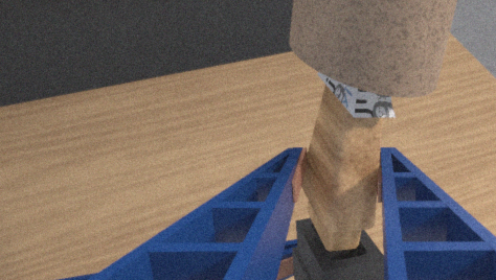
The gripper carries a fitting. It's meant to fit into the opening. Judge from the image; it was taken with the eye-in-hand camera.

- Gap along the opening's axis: 3.7 mm
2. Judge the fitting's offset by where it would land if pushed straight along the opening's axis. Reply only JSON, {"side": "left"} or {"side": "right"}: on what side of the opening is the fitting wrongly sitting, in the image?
{"side": "left"}
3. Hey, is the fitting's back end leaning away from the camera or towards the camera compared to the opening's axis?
Towards
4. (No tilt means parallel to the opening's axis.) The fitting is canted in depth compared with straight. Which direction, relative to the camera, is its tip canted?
Away from the camera
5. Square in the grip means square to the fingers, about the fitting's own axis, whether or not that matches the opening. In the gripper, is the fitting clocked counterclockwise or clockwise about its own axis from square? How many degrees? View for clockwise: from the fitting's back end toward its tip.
Counterclockwise, 22 degrees
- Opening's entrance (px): (337, 237)
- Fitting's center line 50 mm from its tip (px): (357, 75)
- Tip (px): (331, 228)
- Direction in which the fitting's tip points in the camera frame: [-0.17, 0.89, 0.42]
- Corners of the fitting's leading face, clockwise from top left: (306, 210), (334, 208), (357, 248), (327, 251)
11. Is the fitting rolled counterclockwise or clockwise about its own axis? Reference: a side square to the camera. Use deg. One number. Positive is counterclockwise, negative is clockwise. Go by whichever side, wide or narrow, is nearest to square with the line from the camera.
24
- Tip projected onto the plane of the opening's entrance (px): (331, 239)
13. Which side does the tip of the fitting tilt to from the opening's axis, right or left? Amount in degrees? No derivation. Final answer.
Left, 10 degrees
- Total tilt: 11 degrees
